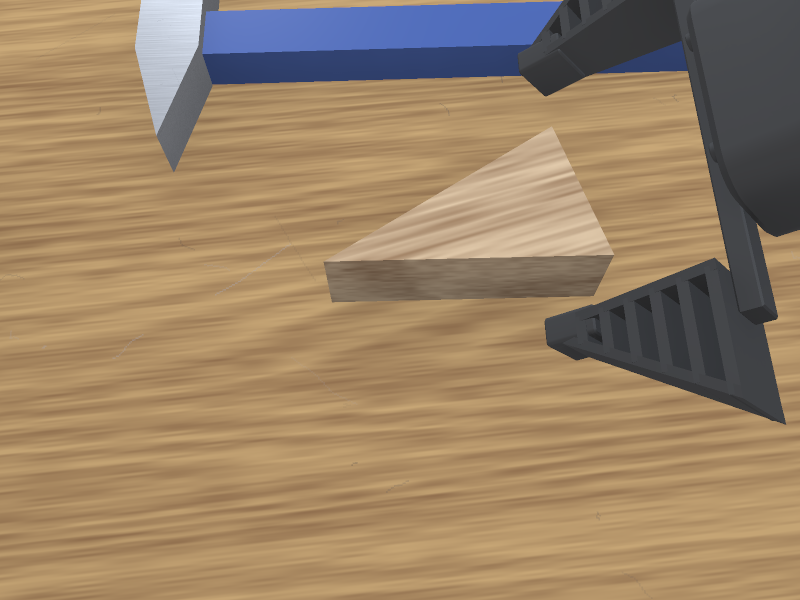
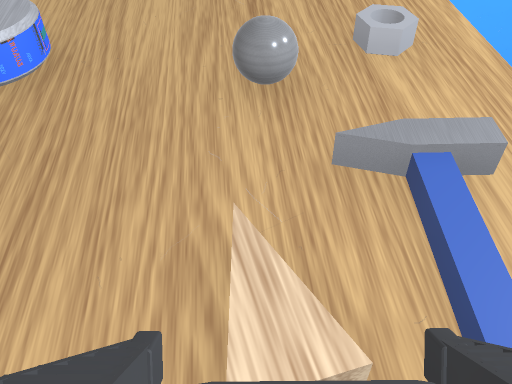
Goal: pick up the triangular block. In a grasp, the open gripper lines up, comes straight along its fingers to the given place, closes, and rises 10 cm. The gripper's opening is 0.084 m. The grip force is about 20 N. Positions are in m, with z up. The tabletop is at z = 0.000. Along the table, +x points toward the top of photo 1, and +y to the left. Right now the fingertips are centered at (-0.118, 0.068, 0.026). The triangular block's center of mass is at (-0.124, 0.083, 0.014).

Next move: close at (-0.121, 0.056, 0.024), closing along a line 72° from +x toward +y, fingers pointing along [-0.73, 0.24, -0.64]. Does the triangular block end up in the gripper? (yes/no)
no
